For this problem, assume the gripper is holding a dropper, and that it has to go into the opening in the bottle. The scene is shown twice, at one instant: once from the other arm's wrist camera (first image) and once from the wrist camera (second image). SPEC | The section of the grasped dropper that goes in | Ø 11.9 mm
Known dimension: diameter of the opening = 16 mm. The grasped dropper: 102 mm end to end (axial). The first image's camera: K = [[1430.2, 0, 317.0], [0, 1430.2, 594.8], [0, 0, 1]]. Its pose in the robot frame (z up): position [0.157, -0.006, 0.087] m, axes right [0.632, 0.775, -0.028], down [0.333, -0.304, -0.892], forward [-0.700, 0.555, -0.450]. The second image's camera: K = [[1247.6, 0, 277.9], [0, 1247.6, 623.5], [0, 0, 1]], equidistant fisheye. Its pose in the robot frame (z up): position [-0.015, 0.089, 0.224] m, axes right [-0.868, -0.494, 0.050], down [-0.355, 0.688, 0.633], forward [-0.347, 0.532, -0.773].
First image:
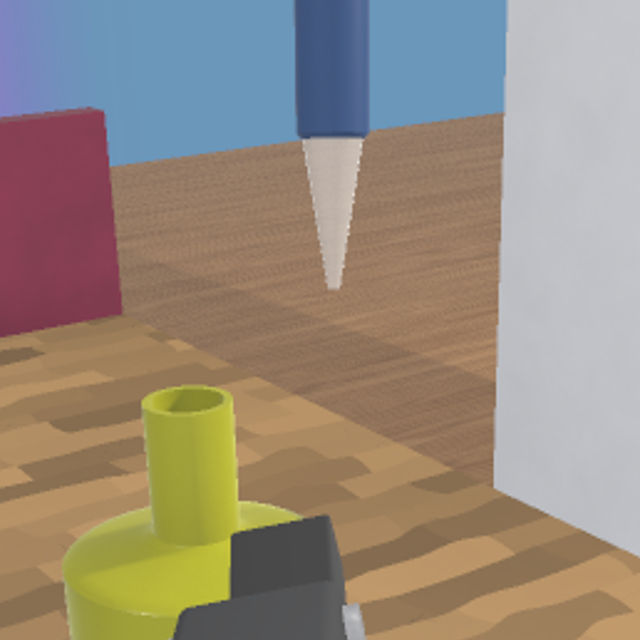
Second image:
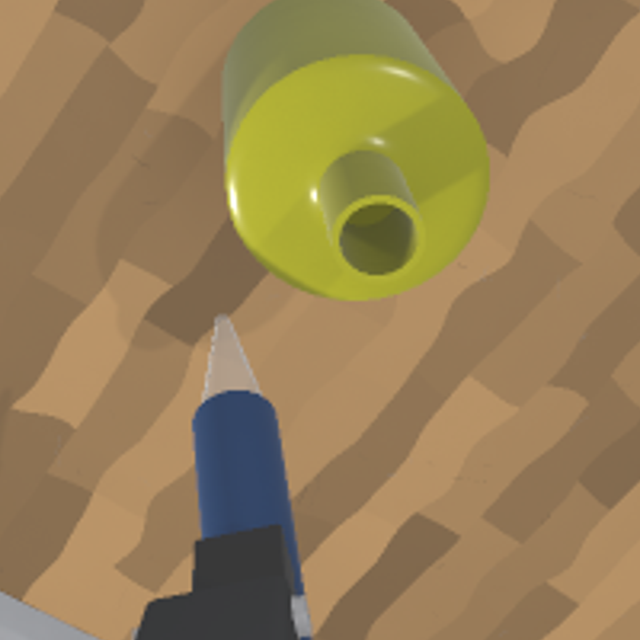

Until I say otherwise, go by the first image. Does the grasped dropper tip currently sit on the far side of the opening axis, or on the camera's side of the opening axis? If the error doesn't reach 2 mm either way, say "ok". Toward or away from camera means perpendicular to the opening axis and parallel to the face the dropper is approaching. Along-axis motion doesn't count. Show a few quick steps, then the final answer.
The first image: tip at [333, 288], opening at [187, 400]
The second image: tip at [222, 319], opening at [378, 239]
Let g be the gap along the axis, d the offset away from the first image's camera, and s the offset to the right in the first image
s ≈ 31.6 mm
In the first image it looks 20.6 mm out along the axis: 0.95 g + 0.32 d - 0.02 s = 20.6
In the second image it looks 5.2 mm out along the axis: 0.39 g + 0.92 d + 0.08 s = 5.2
Solving: g = 24.9 mm, d = -7.7 mm
So: camera's side

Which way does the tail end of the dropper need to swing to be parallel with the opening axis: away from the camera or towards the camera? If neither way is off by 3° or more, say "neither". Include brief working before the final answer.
If it were straight, the dropper would be seen about 75° from end-on
It's seen about 86° from end-on
Its tail end leans 86 - 75 = 11° away from the camera, so its tip points towards the camera
So: towards

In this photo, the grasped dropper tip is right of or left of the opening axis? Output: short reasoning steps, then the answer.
Tip at [333, 288], opening at [187, 400]
Gap along the axis ≈ 24.9 mm
Pushed straight in, it lands at [336, 405]
Its miss has a component of 148.6 px right
Scale that way ≈ 4.7 px/mm
Offset = 148.6 / 4.7 = 31.6 mm
So: right

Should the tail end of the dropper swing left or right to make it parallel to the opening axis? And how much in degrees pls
left, 2°
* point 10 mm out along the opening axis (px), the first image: [184, 355]
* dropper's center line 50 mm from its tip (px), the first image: [331, 24]
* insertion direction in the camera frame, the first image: [0.03, 0.89, 0.45]
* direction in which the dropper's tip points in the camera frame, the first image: [0.01, 0.96, 0.27]
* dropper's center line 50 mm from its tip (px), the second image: [244, 505]
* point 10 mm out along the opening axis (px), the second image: [384, 258]
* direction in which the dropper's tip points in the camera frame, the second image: [-0.10, -0.76, 0.64]
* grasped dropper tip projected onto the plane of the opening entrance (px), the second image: [221, 268]
